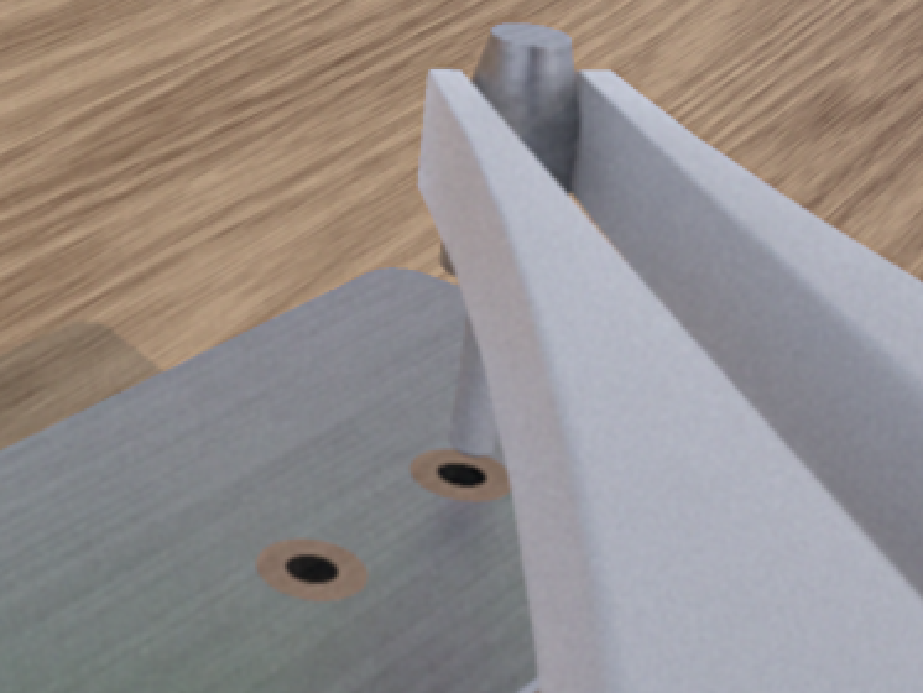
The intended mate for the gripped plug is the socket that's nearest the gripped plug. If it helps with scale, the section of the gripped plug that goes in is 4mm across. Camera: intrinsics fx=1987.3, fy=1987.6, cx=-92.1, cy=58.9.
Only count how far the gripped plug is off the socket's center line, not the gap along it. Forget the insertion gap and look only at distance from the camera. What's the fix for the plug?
Move it away from the camera.
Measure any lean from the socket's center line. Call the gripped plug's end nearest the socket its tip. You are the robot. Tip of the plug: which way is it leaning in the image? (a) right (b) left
b
